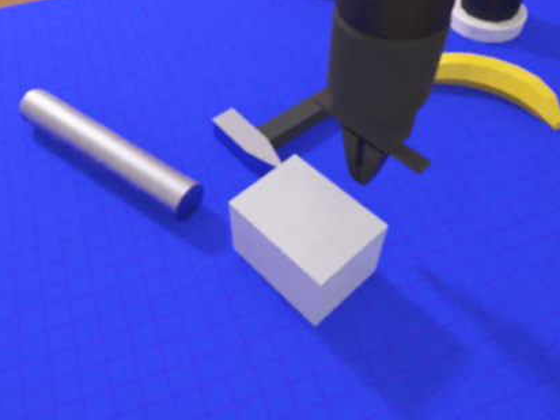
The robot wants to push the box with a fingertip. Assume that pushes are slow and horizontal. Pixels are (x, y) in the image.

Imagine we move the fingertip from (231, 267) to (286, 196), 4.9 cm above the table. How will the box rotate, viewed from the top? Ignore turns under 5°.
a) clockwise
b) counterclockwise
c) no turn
a
